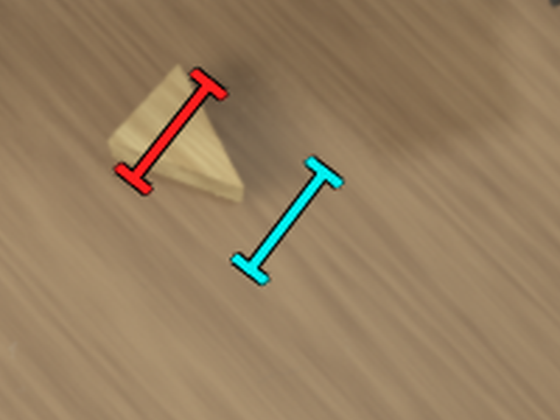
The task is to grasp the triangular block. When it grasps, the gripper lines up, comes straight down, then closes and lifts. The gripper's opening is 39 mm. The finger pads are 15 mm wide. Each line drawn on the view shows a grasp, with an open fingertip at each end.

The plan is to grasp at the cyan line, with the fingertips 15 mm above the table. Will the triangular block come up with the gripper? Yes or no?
No
